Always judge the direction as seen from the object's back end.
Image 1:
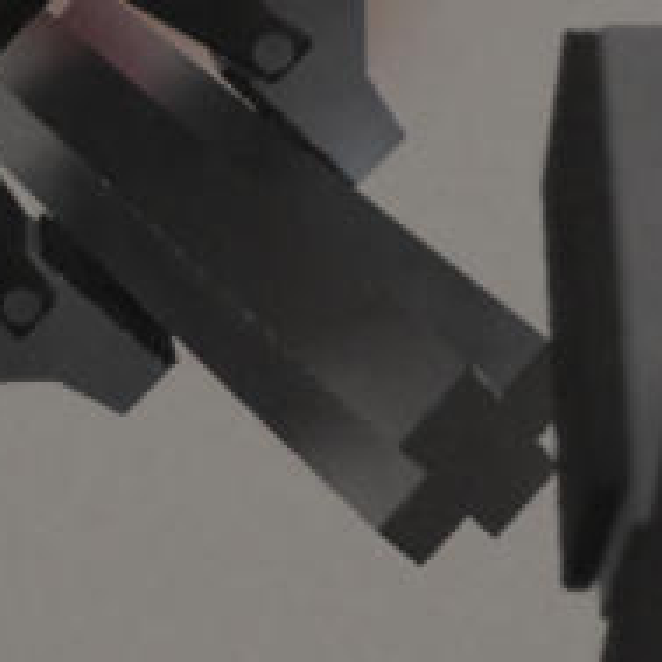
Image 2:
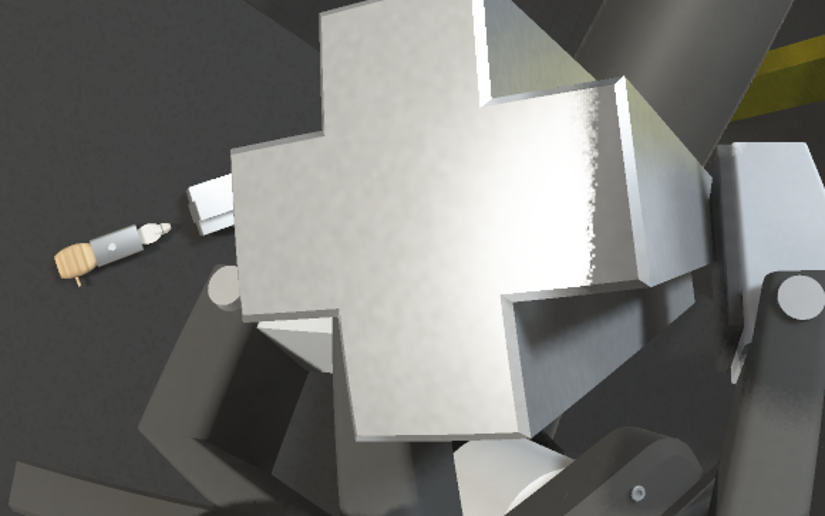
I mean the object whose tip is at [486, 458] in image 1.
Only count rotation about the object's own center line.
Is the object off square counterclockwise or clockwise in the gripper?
counterclockwise
